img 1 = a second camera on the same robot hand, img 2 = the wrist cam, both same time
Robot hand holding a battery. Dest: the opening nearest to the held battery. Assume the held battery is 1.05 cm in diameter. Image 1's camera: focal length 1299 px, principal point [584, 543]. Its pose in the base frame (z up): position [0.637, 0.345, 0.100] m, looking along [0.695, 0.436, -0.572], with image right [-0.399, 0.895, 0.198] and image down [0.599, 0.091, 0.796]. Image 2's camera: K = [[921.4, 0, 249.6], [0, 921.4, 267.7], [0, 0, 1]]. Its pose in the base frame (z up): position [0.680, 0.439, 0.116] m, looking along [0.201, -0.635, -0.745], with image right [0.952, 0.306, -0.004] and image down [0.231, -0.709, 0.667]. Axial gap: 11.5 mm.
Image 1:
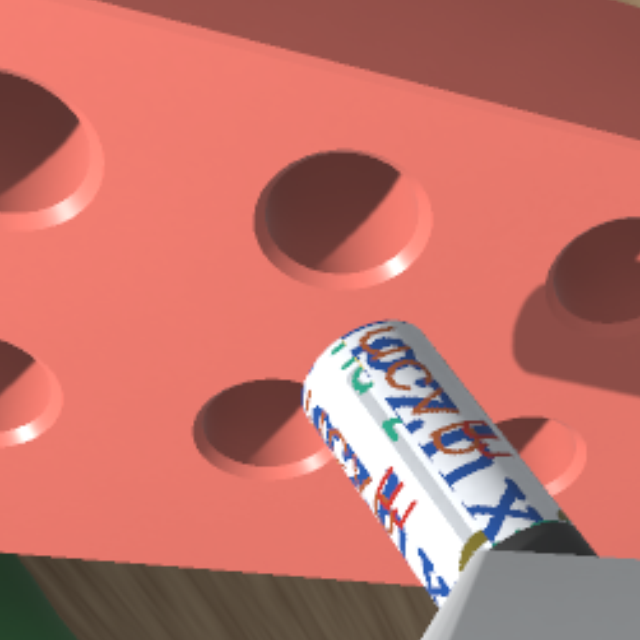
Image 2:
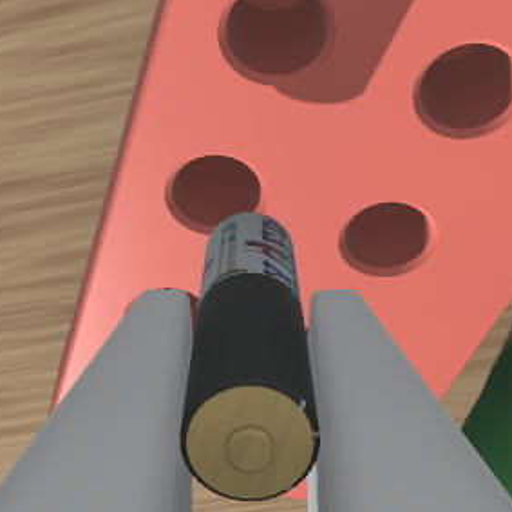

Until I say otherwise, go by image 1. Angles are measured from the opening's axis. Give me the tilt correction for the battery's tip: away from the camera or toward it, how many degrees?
Away from the camera, 1.8°
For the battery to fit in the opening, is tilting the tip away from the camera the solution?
Yes
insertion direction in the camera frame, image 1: [-0.20, -0.80, 0.57]
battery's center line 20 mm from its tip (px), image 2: [250, 318]
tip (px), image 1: [364, 373]
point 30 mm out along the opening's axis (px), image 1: [388, 537]
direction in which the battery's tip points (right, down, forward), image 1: [-0.55, -0.70, 0.45]
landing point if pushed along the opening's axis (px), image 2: [250, 194]
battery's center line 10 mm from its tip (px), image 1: [432, 465]
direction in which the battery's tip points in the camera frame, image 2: [0.00, -0.34, 0.94]
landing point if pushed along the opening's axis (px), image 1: [349, 267]
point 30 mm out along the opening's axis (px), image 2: [207, 370]
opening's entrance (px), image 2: [216, 196]
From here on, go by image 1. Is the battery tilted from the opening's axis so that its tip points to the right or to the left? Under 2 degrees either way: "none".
left
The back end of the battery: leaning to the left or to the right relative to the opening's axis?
right
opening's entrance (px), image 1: [344, 223]
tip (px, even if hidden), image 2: [250, 253]
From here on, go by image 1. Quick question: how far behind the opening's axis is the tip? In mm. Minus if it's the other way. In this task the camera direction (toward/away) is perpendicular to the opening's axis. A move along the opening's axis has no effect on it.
4.4
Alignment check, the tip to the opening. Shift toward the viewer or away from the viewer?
toward
